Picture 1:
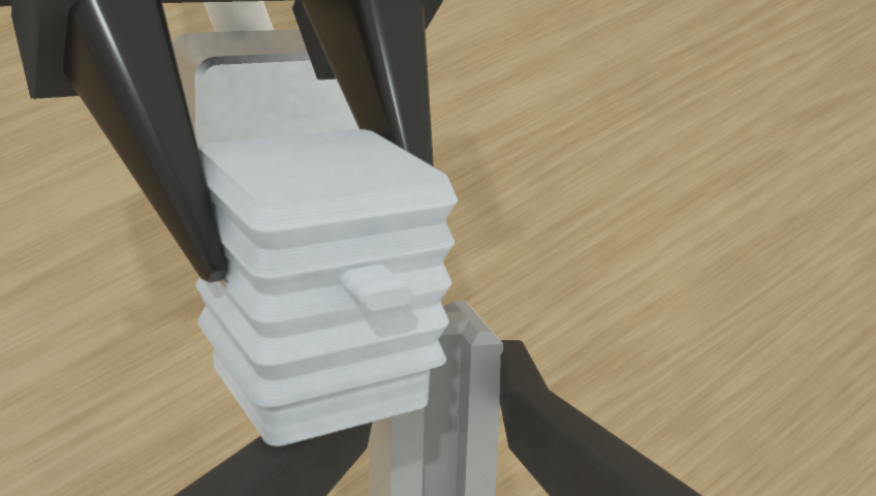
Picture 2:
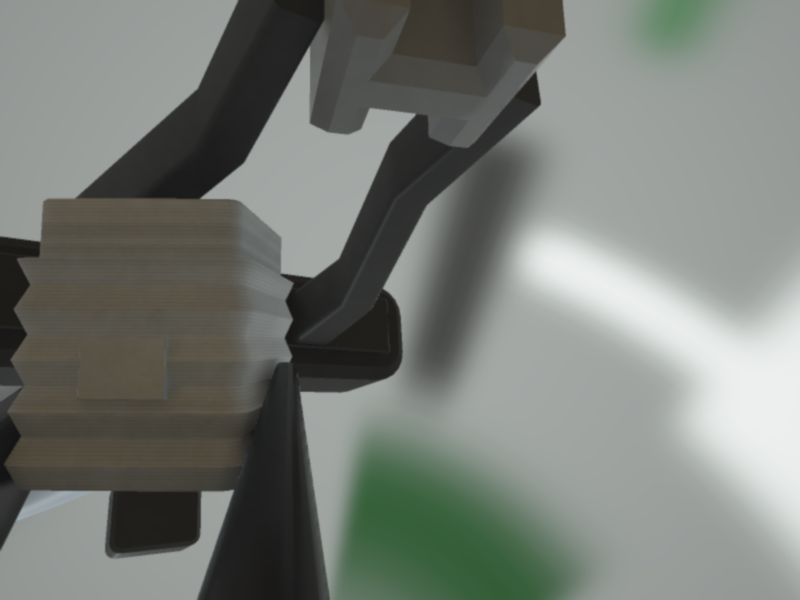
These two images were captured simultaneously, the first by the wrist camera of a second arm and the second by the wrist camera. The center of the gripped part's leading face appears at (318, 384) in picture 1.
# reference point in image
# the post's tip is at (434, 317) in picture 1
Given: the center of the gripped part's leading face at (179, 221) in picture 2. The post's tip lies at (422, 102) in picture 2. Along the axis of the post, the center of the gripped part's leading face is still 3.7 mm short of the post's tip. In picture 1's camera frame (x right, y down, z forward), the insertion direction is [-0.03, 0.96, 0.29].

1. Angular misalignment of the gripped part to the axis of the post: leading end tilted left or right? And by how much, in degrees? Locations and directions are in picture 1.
left, 1 degree

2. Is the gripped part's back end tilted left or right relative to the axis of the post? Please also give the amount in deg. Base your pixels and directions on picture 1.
right, 1 degree

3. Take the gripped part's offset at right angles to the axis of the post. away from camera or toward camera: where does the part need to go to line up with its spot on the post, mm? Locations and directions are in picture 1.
away from camera, 39.7 mm

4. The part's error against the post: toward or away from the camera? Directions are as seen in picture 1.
Toward
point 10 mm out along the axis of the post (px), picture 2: (425, 189)
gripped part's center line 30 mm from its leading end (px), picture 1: (320, 206)
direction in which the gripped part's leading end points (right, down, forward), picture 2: [0.00, -1.00, 0.08]
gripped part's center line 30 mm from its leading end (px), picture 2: (171, 419)

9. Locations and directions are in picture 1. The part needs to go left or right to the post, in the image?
Right

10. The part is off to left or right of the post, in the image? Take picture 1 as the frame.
Left

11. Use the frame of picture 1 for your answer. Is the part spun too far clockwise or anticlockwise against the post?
anticlockwise
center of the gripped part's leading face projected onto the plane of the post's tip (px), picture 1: (318, 406)

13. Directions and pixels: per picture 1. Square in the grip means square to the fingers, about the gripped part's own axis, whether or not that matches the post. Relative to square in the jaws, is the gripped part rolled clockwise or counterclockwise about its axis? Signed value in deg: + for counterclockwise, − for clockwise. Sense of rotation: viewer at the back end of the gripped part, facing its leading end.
0
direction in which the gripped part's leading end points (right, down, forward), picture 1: [-0.06, 0.92, 0.39]
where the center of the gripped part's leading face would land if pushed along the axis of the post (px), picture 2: (180, 198)

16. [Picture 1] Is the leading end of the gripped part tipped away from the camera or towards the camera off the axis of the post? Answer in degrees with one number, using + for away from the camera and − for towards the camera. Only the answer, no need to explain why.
6

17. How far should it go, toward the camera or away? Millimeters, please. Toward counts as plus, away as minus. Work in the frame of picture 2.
+33.2 mm

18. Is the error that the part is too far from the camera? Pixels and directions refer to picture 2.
Yes

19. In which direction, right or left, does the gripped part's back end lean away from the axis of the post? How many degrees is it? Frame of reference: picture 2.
0 degrees

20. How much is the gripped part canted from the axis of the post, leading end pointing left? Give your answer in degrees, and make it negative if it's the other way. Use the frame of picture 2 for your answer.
0
